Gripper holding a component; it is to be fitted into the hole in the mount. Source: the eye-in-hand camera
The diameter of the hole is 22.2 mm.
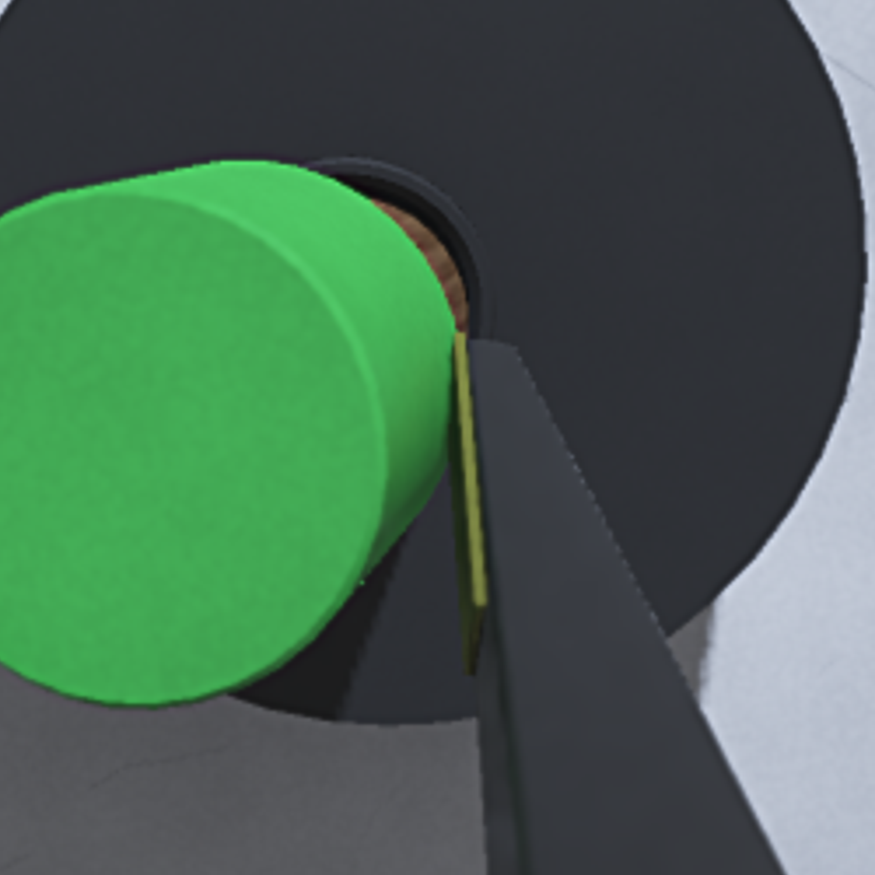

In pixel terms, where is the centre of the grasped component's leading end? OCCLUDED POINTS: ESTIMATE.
(347, 317)
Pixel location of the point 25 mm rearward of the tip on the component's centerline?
(288, 352)
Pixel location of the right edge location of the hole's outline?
(470, 309)
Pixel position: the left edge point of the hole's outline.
(220, 309)
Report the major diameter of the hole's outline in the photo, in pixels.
251
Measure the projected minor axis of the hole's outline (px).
244
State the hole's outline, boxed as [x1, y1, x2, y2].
[220, 185, 470, 431]
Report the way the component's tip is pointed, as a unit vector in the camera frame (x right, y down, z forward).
[0.23, -0.05, 0.97]
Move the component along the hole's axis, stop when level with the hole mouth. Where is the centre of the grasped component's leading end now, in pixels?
(345, 307)
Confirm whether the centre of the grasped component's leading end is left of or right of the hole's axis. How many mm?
0 mm
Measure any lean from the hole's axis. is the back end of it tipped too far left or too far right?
left
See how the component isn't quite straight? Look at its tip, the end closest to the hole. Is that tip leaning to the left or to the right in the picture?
Right
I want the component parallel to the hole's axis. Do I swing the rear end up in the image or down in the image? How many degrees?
5 deg down
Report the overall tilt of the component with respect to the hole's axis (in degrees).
14
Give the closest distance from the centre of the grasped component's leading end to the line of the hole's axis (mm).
0
